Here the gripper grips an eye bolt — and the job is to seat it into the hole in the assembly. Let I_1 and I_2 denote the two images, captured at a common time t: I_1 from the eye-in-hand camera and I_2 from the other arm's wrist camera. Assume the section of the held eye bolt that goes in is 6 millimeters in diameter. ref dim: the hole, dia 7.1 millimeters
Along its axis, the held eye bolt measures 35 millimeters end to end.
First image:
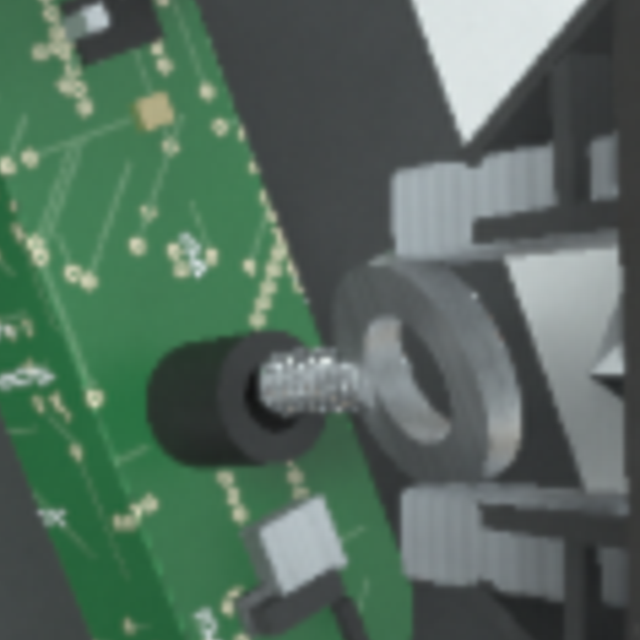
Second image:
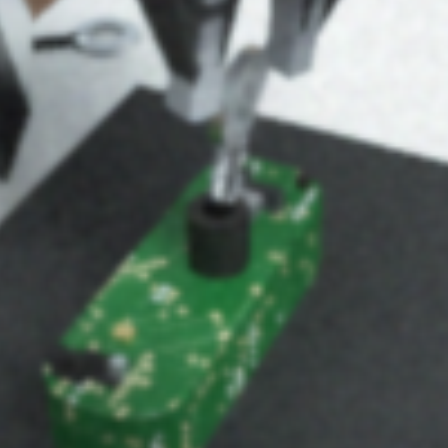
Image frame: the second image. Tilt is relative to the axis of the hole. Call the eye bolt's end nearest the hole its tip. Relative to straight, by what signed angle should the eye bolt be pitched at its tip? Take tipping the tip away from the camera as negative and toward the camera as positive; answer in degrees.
+5°
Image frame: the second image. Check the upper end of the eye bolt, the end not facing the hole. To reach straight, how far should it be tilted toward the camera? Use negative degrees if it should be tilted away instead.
-5°
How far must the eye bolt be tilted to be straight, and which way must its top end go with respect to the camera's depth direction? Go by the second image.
5 degrees, top end away from the camera
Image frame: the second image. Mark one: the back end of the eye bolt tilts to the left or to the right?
right
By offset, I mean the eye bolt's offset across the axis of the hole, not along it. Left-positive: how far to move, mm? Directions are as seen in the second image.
1 mm
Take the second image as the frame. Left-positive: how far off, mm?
-1 mm
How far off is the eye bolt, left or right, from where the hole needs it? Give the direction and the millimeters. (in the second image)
1 mm right
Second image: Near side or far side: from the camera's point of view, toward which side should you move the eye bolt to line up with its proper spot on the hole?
Far side
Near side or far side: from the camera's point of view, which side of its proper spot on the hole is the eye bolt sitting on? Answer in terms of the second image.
Near side
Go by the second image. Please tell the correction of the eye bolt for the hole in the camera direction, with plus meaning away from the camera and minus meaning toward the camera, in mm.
+2 mm
